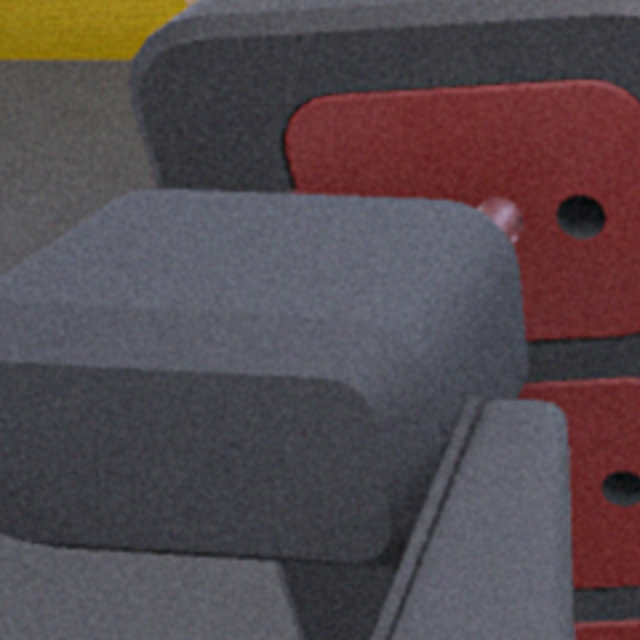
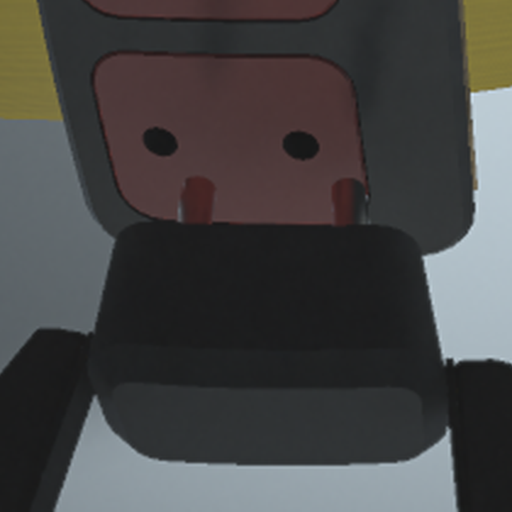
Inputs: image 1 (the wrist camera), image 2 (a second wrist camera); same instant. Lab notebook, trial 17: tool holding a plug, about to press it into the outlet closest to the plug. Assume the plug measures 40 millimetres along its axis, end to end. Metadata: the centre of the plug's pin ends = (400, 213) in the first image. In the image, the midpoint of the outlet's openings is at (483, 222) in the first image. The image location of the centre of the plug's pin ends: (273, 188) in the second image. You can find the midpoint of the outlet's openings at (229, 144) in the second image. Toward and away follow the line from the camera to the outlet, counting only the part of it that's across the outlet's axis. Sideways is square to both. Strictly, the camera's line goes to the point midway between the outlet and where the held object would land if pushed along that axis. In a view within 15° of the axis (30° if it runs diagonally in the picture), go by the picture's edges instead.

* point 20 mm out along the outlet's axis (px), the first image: (429, 334)
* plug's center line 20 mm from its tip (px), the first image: (304, 316)
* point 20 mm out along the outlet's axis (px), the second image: (201, 235)
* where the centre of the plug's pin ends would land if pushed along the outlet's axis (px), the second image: (277, 168)
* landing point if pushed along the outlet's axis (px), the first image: (414, 191)

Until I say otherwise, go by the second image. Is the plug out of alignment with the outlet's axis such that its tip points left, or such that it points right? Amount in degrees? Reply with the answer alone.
6 deg left

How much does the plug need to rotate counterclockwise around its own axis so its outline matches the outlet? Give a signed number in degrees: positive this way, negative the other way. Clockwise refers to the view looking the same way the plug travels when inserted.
4

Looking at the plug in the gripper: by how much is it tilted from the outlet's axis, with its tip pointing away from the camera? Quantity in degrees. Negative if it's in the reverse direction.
-2

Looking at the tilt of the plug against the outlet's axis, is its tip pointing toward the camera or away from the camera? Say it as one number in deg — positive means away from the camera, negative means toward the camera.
-2

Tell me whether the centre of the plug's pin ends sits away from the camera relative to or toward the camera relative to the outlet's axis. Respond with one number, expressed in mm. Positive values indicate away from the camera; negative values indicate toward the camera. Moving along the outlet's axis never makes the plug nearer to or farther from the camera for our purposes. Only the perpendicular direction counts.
1.5

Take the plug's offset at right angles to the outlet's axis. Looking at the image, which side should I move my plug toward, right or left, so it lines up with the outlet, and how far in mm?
Left, 6.9 mm
